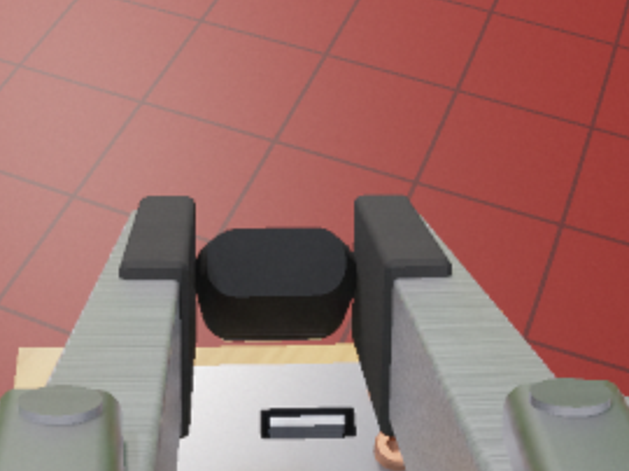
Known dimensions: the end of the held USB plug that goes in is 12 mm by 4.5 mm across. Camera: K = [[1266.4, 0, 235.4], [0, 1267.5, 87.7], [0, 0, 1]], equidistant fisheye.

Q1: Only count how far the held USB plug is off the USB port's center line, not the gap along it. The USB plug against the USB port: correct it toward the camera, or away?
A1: toward the camera
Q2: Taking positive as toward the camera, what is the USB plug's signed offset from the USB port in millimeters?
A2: -2.0 mm
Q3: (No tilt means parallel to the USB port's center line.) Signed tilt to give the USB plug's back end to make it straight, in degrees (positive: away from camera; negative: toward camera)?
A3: +29°
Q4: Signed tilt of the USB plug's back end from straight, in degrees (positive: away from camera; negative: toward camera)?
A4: -29°
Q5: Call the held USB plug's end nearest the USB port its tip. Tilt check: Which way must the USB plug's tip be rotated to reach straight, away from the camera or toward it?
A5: The tip must be rotated 29° toward the camera.
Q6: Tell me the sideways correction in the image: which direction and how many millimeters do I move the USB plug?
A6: Right, 5.1 mm
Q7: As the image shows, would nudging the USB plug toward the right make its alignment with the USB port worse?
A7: No
